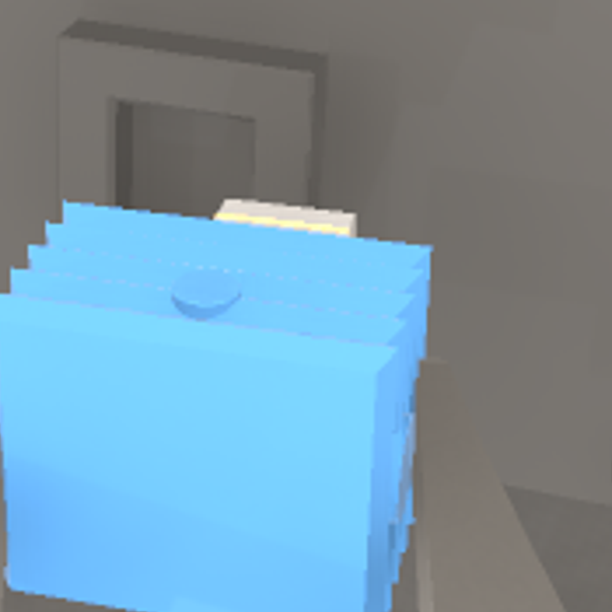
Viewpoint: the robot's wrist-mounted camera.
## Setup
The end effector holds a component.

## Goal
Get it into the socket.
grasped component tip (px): (290, 261)
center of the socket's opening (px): (179, 179)
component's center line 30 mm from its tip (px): (207, 435)
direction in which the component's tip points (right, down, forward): [0.23, -0.39, 0.89]
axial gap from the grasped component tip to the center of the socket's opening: 6.4 mm
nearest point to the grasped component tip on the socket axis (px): (157, 204)
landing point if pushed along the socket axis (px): (307, 233)
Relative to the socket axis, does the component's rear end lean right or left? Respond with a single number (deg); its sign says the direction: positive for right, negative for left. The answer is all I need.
3
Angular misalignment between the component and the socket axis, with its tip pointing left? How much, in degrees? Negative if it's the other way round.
3
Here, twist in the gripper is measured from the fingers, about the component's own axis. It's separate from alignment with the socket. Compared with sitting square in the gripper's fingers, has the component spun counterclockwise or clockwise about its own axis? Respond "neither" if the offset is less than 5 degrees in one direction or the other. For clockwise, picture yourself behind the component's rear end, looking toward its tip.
neither
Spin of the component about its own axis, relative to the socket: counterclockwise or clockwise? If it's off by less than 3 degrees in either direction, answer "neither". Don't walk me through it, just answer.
neither
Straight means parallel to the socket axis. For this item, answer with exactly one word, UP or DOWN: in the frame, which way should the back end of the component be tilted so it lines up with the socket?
UP
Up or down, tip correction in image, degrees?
Down 2°
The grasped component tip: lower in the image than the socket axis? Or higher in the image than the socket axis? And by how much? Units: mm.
lower, 4.2 mm
